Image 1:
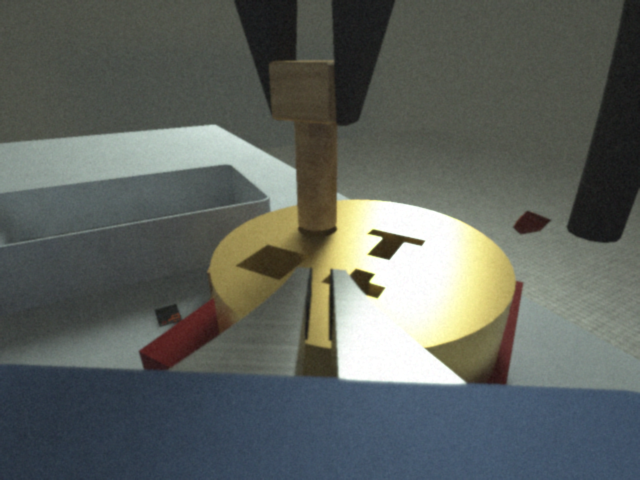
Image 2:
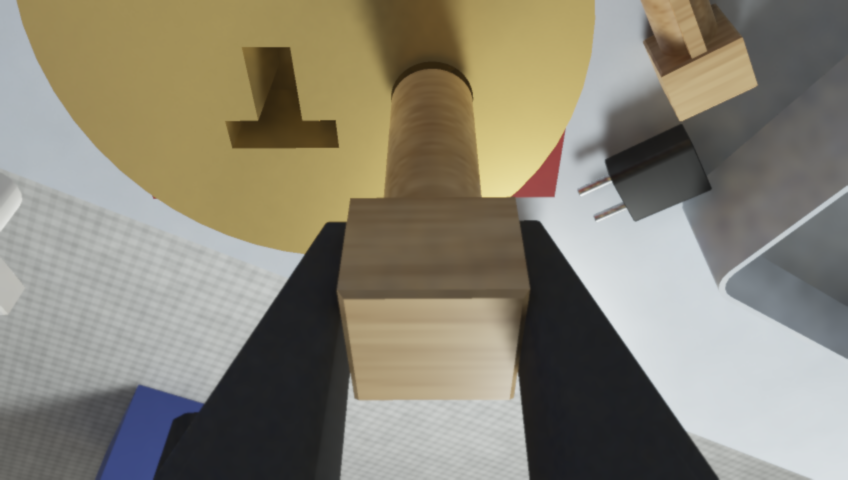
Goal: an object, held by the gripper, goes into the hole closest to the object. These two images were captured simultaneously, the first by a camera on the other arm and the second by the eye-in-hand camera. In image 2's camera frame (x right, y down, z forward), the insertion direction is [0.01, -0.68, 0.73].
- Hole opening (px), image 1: (317, 228)
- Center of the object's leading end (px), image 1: (317, 222)
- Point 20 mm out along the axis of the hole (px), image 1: (317, 193)
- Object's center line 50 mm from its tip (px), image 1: (315, 125)
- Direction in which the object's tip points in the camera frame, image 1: [0.01, 0.90, 0.44]
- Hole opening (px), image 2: (432, 99)
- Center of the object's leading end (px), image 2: (432, 106)
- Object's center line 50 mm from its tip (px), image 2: (432, 239)
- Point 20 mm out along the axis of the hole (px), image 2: (431, 143)
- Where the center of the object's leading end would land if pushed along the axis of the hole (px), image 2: (432, 98)
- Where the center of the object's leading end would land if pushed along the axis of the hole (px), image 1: (317, 228)
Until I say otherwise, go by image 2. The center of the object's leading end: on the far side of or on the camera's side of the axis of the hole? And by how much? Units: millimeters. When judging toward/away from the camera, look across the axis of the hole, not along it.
0 mm
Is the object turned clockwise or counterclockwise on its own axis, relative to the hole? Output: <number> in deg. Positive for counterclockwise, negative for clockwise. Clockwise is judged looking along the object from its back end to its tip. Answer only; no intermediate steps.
0
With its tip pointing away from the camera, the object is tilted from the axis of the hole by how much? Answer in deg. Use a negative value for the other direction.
0
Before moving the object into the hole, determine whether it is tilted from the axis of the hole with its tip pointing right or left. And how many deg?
0°
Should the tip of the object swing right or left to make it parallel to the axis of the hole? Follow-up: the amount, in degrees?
0°
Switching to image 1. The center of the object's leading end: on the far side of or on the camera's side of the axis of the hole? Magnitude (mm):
0 mm
